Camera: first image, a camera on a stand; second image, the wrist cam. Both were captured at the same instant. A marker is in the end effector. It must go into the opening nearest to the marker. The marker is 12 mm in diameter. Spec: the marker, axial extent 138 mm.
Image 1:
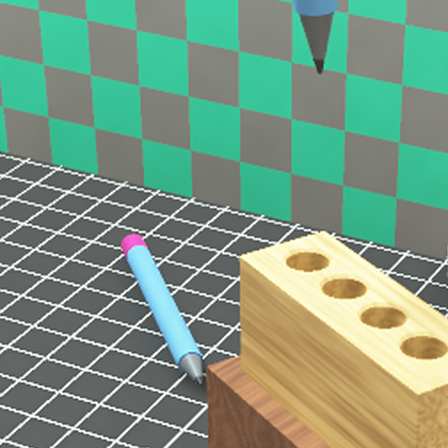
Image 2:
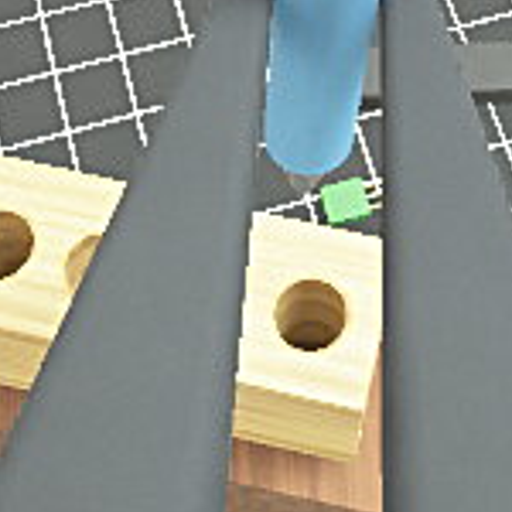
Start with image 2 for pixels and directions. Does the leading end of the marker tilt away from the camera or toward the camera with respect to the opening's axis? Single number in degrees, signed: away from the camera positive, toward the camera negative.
-3
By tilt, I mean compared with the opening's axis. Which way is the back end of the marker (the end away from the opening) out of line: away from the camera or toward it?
Away from the camera
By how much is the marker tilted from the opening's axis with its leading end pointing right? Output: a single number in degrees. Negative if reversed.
-3
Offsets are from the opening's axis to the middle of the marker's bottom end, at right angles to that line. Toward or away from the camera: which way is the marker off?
Toward the camera
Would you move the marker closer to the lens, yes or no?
No
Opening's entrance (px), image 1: (307, 259)
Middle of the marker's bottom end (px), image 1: (319, 73)
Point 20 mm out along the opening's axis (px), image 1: (308, 198)
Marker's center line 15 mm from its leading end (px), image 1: (316, 20)
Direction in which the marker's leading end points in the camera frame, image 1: [0.05, 0.79, 0.61]
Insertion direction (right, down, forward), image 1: [-0.02, 0.80, 0.60]
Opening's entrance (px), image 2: (310, 312)
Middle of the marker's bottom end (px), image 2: (301, 195)
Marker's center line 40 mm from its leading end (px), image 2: (319, 51)
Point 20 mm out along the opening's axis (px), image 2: (312, 274)
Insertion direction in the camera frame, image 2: [-0.07, 0.55, 0.83]
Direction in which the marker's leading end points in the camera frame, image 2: [-0.11, 0.60, 0.79]
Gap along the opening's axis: 58.0 mm
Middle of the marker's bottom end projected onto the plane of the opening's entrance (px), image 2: (298, 321)
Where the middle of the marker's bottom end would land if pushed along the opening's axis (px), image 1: (316, 260)
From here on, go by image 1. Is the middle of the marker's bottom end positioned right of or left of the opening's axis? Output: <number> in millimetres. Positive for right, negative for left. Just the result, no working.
+2.6
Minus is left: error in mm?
2.6 mm
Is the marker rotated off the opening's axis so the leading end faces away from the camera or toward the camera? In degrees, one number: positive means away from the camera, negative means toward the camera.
+1
